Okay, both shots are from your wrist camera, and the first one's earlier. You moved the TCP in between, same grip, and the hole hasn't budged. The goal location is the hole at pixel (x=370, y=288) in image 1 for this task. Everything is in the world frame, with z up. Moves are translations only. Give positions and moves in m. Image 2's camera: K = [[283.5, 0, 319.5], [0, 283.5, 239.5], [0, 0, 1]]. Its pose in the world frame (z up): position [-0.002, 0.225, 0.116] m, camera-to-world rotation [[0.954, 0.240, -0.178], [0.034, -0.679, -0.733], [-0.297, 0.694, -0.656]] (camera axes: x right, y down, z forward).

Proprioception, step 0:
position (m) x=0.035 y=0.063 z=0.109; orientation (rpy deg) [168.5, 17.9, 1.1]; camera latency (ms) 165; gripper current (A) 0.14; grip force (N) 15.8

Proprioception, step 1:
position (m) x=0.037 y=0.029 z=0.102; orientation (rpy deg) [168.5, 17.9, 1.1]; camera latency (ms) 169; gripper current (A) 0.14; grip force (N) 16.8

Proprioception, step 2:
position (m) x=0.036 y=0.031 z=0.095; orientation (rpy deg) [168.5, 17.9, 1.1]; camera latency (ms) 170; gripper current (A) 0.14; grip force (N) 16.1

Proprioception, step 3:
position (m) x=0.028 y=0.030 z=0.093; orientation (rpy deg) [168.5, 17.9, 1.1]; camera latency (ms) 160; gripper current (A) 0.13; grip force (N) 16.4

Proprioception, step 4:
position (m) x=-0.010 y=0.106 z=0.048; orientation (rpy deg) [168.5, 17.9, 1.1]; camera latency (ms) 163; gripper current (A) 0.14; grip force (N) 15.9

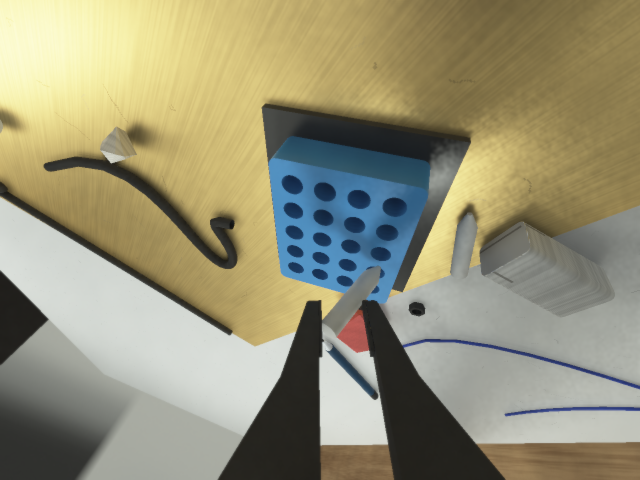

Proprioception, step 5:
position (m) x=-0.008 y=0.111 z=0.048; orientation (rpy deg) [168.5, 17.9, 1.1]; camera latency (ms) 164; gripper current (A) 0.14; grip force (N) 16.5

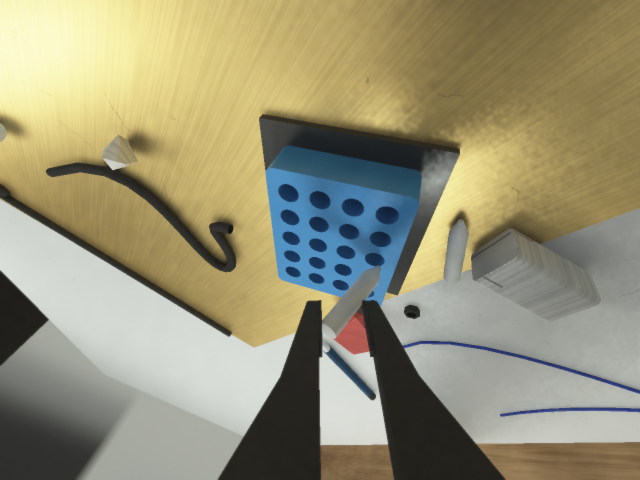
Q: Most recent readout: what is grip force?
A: 16.5 N
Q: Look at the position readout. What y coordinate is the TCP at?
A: 0.111 m
